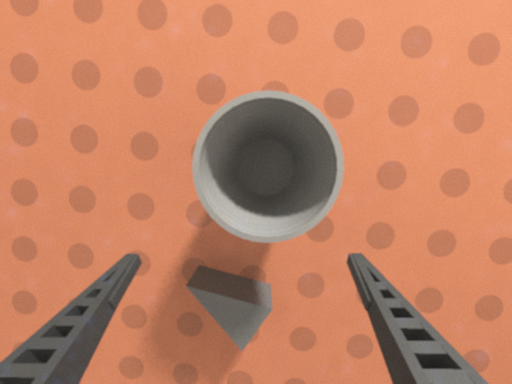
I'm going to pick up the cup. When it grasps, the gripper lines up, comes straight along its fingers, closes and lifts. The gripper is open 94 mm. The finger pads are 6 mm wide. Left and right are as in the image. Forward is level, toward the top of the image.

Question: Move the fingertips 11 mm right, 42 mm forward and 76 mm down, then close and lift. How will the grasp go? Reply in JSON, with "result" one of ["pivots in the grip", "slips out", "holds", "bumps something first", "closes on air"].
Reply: {"result": "holds"}

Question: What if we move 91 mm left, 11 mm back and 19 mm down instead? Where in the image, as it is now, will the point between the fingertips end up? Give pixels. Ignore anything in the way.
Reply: [80, 261]

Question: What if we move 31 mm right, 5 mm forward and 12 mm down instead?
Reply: [306, 239]

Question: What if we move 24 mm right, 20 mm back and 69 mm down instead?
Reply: [283, 247]

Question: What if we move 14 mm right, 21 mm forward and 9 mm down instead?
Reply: [272, 208]

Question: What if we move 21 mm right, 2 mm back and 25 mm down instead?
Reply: [283, 244]

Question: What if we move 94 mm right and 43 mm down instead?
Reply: [399, 232]

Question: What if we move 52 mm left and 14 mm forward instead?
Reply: [127, 227]

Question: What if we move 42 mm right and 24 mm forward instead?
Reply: [338, 206]
